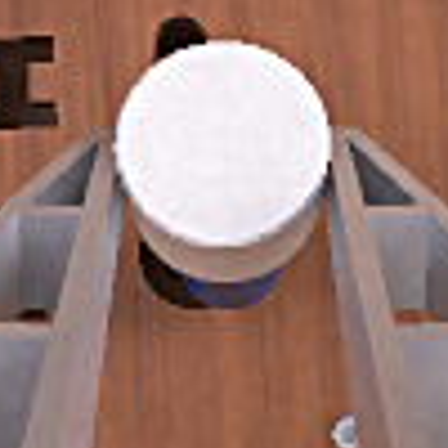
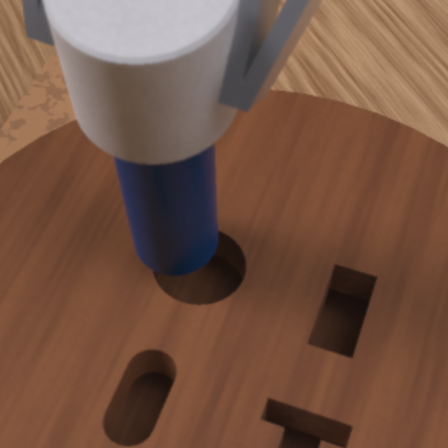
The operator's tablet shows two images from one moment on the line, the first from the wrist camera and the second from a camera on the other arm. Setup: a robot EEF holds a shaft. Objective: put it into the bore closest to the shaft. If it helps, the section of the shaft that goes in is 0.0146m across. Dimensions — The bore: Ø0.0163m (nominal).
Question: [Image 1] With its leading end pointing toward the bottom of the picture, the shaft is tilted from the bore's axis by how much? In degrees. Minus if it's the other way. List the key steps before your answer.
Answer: Leading end at (230, 261)
50 mm back along its center line: (224, 175)
If it were straight, that would be at (240, 252)
The difference has a component of 77.3 px toward the top of the picture
At about 9.07 px/mm, that's 77.3 / 9.07 = 8.5 mm
Its tail end leans asin(8.5 / 50) = 10° that way, so its leading end points toward the bottom of the picture
Answer: 10
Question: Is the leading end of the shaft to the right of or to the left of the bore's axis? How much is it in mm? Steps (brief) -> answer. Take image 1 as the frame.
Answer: Leading end at (230, 261), bore at (195, 253)
Gap along the axis ≈ 2.9 mm
Pushed straight in, it lands at (229, 261)
Its miss has a component of 34.5 px to the right
Scale that way ≈ 6.96 px/mm
Offset = 34.5 / 6.96 = 5.0 mm
Answer: 5.0 mm right
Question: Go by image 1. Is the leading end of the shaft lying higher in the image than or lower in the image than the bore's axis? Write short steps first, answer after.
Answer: Leading end at (230, 261), bore at (195, 253)
Gap along the axis ≈ 2.9 mm
Pushed straight in, it lands at (229, 261)
Its miss has a component of 8.3 px toward the bottom of the picture
Scale that way ≈ 6.85 px/mm
Offset = 8.3 / 6.85 = 1.2 mm
Answer: lower
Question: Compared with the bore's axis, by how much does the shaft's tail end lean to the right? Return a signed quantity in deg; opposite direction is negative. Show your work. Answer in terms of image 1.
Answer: Leading end at (230, 261)
50 mm back along its center line: (224, 175)
If it were straight, that would be at (240, 252)
The difference has a component of 15.4 px to the left
At about 9.19 px/mm, that's 15.4 / 9.19 = 1.7 mm
Its tail end leans asin(1.7 / 50) = 2° that way, so its leading end points to the right
Answer: -2
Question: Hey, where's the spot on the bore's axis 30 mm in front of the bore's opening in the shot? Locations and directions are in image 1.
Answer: (194, 247)
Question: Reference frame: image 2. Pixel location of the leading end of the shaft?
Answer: (176, 240)
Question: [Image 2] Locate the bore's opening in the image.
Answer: (199, 264)
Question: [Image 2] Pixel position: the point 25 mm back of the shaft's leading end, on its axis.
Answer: (166, 165)
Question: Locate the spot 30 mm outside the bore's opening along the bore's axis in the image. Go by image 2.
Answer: (200, 148)
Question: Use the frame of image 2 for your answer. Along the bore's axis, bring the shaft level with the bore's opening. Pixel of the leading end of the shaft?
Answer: (176, 249)
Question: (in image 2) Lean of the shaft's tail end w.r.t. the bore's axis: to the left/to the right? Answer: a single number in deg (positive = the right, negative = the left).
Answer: -2
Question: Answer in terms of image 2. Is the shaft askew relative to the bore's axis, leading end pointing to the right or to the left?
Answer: right
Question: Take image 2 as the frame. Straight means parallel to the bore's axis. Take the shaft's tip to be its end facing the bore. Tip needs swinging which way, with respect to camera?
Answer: Toward the camera.
